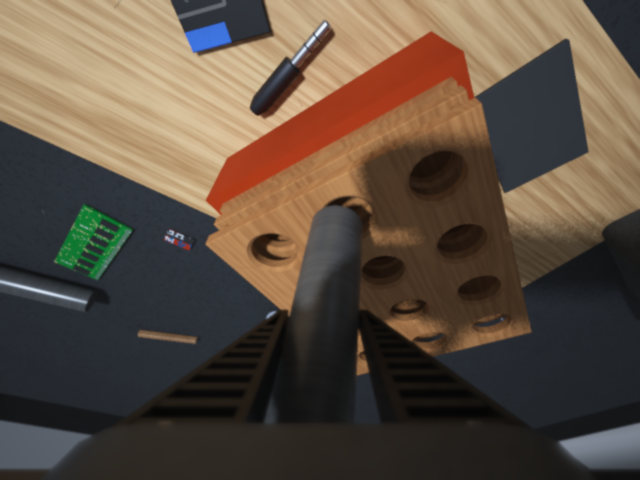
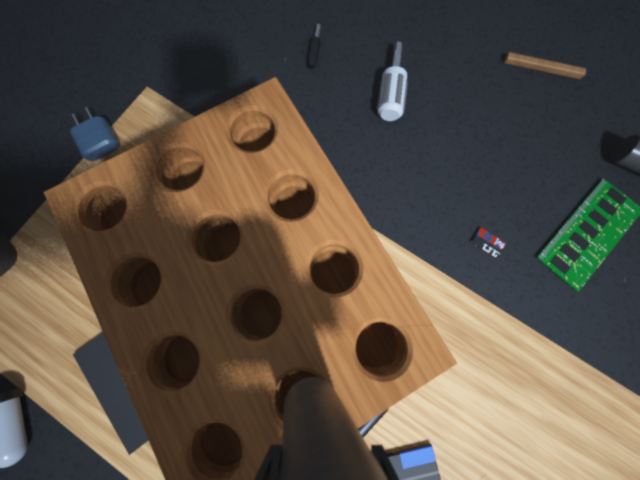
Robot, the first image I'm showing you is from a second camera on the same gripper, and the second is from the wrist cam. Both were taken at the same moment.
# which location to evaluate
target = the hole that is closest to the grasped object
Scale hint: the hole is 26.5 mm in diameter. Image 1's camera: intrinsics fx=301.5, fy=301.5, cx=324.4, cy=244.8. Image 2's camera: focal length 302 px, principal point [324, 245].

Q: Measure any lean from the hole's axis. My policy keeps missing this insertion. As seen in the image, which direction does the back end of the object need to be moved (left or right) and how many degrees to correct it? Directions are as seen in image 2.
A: Left, 6 degrees

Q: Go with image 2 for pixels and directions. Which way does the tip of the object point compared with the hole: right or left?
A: Left

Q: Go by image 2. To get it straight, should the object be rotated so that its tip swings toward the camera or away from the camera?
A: Toward the camera

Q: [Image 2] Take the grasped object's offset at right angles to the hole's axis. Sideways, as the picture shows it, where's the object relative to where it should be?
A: Too far right

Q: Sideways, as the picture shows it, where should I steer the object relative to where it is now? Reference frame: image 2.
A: Further left

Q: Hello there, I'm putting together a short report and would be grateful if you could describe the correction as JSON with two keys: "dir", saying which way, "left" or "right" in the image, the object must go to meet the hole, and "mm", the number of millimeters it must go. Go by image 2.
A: {"dir": "left", "mm": 6}
